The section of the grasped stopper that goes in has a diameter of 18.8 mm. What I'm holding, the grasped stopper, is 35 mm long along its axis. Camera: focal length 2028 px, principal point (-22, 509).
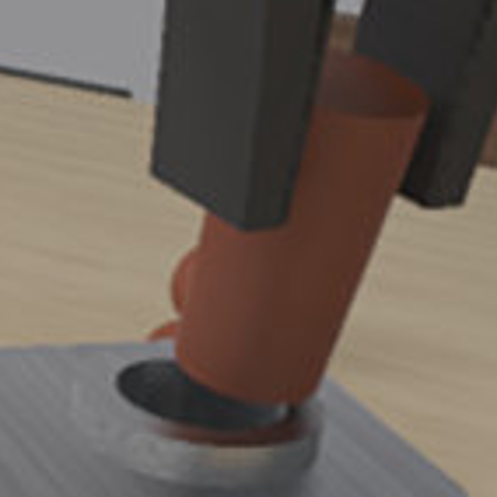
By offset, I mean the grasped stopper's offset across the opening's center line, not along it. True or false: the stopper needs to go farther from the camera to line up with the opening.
False
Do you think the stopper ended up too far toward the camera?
No
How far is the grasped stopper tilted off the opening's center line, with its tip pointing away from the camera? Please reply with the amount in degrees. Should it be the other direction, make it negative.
+4.6
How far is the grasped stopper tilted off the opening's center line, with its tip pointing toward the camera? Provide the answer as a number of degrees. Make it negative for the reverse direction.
-4.6
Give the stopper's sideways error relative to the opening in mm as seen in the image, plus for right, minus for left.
+4.5 mm
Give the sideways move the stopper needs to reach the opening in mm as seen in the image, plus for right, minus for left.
-4.5 mm
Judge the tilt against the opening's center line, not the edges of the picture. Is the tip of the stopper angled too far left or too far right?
Too far left
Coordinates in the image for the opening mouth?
(200, 392)
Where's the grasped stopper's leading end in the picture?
(246, 365)
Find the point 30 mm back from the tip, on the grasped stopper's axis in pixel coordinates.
(323, 120)
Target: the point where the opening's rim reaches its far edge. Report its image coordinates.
(207, 361)
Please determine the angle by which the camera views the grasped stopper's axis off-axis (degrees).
63.7°
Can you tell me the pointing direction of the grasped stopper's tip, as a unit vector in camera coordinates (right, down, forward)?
[-0.20, 0.82, 0.53]
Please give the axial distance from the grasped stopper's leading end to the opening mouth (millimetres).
2.4 mm
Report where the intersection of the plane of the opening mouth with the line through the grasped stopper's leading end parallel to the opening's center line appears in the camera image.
(243, 384)
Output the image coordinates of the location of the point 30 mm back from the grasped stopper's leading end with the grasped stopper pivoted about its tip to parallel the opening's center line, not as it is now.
(295, 107)
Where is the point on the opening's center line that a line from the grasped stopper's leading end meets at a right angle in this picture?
(204, 373)
